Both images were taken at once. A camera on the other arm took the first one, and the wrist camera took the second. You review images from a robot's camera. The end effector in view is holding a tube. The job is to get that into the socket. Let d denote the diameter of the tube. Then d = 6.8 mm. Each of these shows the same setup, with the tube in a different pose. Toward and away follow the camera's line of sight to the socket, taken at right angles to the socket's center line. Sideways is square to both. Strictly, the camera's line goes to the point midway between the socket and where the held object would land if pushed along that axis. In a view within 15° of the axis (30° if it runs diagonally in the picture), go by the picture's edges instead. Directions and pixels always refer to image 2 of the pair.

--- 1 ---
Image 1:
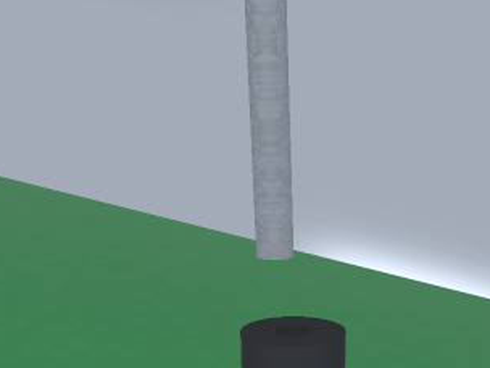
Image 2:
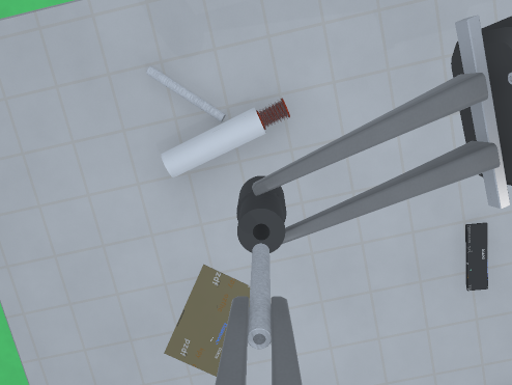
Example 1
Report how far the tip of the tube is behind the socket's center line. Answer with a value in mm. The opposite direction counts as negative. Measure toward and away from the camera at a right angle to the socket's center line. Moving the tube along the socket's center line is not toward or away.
3.5
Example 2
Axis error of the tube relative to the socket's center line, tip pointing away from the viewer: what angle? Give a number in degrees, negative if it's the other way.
-2
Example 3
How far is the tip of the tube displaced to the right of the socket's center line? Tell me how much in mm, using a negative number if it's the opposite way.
0.0
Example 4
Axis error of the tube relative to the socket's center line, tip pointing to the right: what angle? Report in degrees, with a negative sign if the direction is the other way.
0
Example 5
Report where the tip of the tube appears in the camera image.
(260, 251)

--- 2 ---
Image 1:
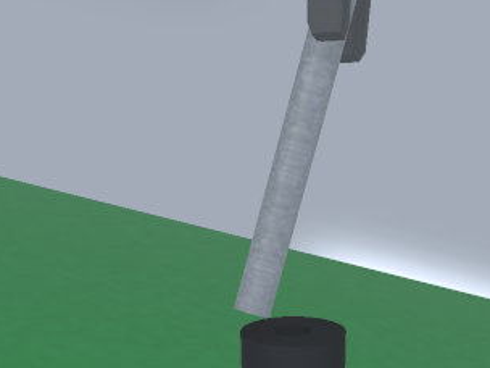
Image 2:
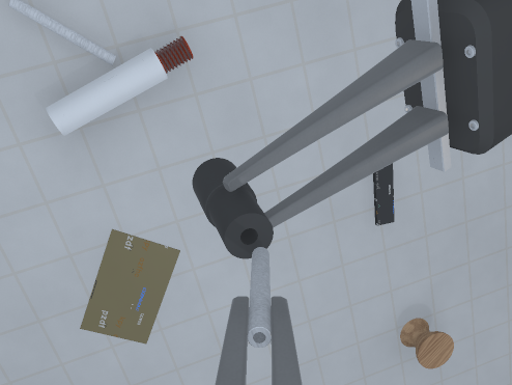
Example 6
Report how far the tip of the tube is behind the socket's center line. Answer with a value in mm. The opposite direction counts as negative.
7.7
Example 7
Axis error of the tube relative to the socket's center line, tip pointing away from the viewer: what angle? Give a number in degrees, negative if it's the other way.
18
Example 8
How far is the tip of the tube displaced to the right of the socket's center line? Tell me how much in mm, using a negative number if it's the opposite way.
0.2
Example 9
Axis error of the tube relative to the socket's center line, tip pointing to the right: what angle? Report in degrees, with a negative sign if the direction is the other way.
11
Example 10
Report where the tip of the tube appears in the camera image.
(260, 255)
